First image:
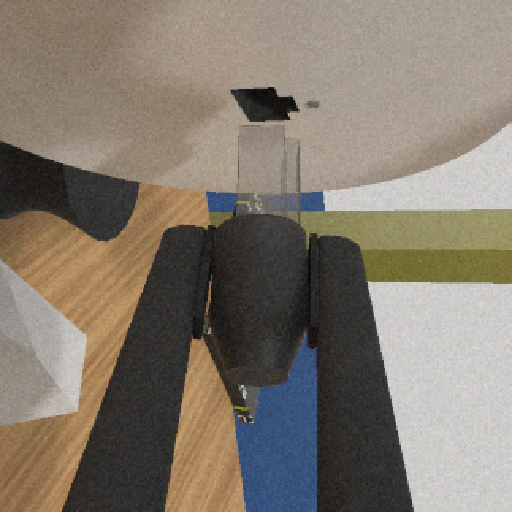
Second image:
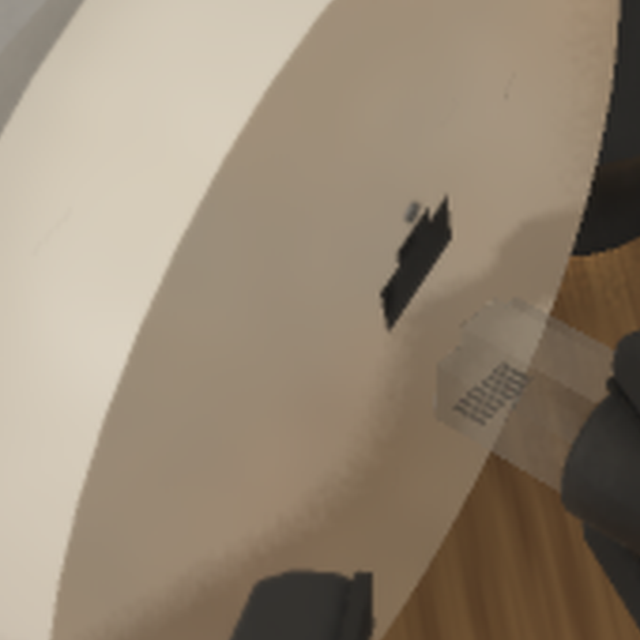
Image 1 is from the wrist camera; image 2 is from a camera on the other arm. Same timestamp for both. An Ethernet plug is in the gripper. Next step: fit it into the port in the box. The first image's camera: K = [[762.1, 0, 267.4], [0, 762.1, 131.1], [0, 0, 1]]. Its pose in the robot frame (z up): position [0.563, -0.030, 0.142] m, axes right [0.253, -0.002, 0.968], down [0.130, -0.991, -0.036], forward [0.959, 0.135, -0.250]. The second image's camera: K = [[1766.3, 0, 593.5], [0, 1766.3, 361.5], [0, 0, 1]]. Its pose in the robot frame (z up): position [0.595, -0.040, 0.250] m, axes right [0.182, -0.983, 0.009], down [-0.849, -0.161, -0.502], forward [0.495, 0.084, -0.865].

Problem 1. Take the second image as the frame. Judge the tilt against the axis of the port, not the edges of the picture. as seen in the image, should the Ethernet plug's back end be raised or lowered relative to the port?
it should be raised.
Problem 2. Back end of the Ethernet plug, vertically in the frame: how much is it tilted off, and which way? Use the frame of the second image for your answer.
5°, down
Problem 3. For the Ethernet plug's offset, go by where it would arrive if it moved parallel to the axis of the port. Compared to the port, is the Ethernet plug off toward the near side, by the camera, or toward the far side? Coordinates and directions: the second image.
Toward the near side, 6 mm.
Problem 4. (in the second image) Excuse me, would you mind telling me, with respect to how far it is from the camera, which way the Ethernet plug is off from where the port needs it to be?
Too near the camera
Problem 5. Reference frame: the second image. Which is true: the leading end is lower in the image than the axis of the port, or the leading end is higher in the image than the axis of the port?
Lower
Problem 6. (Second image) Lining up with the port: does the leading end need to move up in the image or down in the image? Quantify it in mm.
Up, 6 mm
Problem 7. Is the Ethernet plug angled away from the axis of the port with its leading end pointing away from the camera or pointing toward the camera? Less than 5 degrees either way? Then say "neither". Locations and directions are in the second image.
Away
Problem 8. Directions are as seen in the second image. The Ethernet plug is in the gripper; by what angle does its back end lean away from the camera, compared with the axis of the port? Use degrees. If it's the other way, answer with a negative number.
-9
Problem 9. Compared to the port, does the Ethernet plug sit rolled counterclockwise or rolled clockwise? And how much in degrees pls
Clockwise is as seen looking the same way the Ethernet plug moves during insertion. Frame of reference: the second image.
Clockwise, 16 degrees
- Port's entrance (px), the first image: (261, 105)
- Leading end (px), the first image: (261, 146)
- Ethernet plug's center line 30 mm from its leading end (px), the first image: (258, 345)
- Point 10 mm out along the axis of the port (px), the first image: (256, 162)
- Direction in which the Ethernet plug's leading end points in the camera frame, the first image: [0.01, -0.84, 0.55]
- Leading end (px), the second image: (474, 356)
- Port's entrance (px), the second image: (417, 264)
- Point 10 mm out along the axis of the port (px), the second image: (510, 306)
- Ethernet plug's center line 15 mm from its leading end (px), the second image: (610, 433)
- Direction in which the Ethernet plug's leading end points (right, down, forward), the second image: [-0.81, -0.45, 0.37]
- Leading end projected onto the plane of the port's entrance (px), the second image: (373, 310)
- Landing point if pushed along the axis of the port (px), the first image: (266, 83)
